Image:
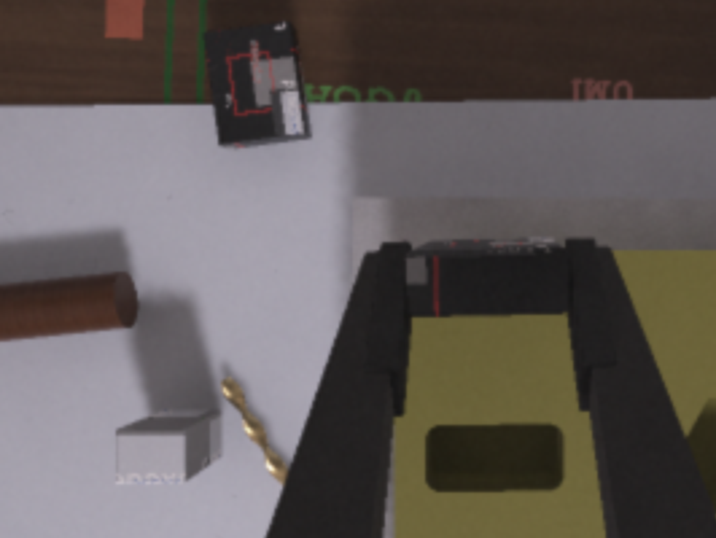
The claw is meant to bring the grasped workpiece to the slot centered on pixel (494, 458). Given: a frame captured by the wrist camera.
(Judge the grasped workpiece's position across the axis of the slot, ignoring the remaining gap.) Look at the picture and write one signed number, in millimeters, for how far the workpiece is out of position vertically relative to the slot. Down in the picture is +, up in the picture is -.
-43.5 mm

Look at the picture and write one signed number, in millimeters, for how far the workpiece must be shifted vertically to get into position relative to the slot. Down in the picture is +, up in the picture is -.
+43.5 mm

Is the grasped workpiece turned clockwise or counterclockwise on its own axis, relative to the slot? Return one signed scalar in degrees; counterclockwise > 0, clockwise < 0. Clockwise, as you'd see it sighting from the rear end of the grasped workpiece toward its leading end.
1

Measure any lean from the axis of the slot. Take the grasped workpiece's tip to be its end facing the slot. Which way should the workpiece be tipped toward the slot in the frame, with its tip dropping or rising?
dropping

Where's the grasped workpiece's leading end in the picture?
[491, 266]

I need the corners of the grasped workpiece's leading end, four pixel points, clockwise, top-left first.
[424, 240], [557, 237], [558, 292], [426, 295]

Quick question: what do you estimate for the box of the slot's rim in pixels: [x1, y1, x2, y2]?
[425, 423, 564, 492]

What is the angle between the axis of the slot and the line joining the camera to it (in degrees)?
12

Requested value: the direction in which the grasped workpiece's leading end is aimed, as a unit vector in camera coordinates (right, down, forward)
[-0.02, -0.06, 1.00]

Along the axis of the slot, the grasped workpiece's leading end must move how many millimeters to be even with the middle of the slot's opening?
Hard to tell when looking along the axis: probably 1 to 23 mm. A side view would help.

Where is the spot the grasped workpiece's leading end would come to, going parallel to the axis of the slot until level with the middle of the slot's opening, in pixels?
[491, 266]

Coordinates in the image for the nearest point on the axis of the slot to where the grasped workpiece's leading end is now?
[495, 473]

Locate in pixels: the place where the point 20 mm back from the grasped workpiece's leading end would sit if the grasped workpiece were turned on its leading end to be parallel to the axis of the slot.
[492, 266]
